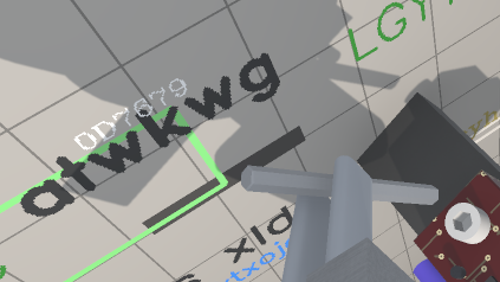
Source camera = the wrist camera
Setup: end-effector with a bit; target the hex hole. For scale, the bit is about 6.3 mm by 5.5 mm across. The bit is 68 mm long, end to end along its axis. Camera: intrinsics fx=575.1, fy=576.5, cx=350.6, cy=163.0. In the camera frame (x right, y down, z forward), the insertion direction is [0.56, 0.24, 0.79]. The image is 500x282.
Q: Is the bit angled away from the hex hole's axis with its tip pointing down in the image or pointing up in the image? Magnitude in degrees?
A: Up, 12 degrees
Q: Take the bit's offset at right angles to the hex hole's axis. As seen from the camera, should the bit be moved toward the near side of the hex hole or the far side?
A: near
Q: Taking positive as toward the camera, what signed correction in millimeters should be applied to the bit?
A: +8 mm
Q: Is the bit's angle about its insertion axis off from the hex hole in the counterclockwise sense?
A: No.
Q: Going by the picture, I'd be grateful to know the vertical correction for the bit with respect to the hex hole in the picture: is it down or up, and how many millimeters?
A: Down, 4 mm
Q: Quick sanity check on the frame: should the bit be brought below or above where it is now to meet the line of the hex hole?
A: Below
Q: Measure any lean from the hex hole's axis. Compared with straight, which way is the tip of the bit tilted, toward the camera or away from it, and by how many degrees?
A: Toward the camera, 11°
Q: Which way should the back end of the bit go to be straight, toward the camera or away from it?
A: Toward the camera, by 11°.
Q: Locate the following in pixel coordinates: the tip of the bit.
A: (432, 195)
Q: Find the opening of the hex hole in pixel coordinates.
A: (462, 221)
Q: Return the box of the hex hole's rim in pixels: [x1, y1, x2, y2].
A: [452, 211, 472, 231]
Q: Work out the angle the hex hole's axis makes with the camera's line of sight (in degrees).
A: 25 degrees
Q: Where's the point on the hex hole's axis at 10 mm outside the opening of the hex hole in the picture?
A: (449, 216)
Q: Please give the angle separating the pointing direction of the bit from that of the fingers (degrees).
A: 59 degrees
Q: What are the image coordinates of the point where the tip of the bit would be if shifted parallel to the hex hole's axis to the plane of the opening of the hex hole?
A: (445, 200)
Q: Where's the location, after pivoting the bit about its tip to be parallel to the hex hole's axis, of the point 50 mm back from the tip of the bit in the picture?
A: (342, 155)
